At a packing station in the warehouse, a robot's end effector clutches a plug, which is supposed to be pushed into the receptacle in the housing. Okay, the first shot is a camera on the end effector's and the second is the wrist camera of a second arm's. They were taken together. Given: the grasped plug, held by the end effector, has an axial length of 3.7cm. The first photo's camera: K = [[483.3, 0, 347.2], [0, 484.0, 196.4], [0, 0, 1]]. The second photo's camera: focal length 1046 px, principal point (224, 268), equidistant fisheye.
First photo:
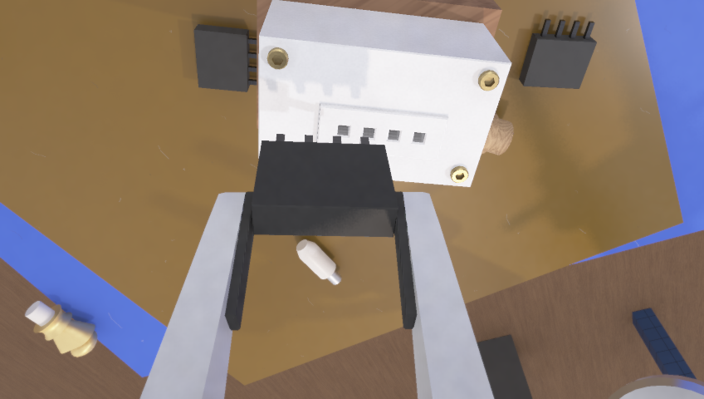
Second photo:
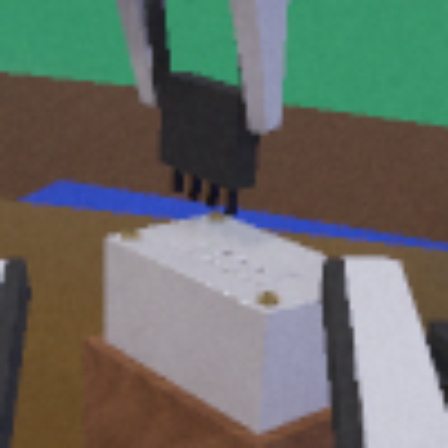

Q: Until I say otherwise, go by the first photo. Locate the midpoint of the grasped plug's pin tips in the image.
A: (322, 139)

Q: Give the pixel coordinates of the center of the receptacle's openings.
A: (381, 134)

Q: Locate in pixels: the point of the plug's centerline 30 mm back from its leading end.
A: (324, 204)

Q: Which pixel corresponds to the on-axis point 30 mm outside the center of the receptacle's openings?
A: (389, 192)

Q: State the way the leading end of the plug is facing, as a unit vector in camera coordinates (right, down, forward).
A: [-0.06, -0.61, 0.79]

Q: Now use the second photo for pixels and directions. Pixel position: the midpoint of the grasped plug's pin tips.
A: (203, 203)

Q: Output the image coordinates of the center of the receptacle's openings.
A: (234, 256)

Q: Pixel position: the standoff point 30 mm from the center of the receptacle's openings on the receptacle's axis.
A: (239, 154)

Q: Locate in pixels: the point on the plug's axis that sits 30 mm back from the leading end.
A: (210, 105)

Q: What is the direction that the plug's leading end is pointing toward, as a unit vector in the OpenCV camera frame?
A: [-0.08, 0.92, 0.38]

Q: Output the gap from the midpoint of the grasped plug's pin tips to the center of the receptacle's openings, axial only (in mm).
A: 10.6 mm

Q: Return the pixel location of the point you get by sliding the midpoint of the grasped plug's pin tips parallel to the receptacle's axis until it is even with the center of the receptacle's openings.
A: (201, 236)

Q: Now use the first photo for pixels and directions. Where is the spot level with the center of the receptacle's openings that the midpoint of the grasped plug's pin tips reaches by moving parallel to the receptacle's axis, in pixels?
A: (323, 121)

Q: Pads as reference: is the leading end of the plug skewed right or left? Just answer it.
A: Left

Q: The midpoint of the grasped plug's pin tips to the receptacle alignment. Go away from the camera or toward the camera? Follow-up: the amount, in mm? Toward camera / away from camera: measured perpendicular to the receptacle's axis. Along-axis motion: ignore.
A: Away, 5.8 mm

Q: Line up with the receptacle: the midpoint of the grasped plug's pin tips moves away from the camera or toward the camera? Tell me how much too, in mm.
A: Away, 5.8 mm

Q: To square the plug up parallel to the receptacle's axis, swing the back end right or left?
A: Left

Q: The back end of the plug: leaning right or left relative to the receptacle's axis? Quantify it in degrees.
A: Right, 2°

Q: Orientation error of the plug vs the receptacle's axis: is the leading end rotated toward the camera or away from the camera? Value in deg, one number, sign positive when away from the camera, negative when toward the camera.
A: 0

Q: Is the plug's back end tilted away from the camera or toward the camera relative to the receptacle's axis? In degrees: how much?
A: 0°

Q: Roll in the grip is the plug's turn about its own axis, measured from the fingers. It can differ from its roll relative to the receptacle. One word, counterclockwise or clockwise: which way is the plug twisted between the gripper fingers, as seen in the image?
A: clockwise

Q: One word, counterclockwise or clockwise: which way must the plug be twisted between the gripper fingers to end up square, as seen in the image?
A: counterclockwise

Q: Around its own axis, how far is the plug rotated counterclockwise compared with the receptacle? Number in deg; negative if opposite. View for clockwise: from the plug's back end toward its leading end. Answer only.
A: +2

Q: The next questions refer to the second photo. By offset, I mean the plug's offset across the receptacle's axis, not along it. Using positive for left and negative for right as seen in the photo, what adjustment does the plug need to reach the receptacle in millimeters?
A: -9.8 mm

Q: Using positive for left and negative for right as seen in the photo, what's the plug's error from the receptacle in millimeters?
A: +9.8 mm
